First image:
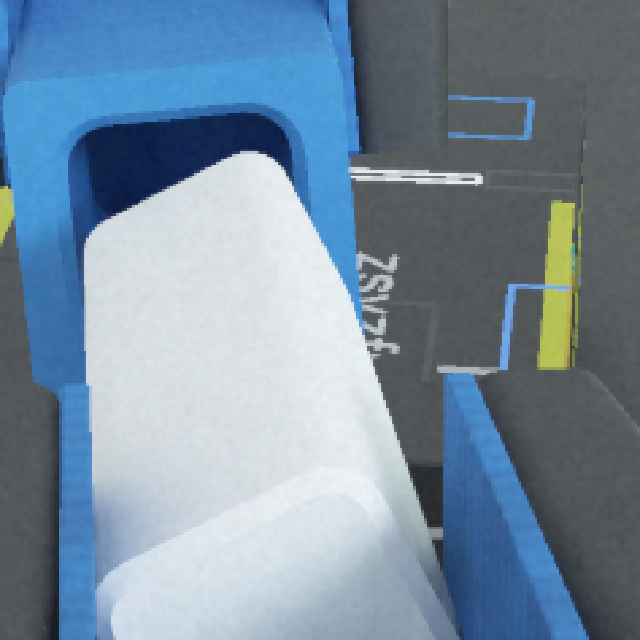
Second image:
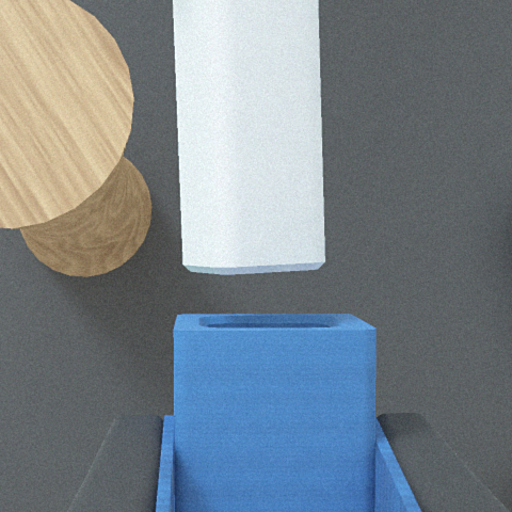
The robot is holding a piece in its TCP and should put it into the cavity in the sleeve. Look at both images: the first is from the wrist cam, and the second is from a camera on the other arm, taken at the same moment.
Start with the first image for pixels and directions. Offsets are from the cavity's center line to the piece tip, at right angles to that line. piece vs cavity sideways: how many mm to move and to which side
2 mm, left
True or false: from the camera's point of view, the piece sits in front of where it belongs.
False
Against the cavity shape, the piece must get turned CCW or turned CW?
CW
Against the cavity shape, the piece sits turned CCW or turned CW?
CCW
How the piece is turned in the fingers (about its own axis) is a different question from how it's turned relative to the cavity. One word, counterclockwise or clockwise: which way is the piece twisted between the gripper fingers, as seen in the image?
counterclockwise
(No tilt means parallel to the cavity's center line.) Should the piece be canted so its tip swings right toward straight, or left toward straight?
Right
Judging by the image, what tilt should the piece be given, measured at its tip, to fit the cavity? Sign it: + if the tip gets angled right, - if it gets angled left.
2°
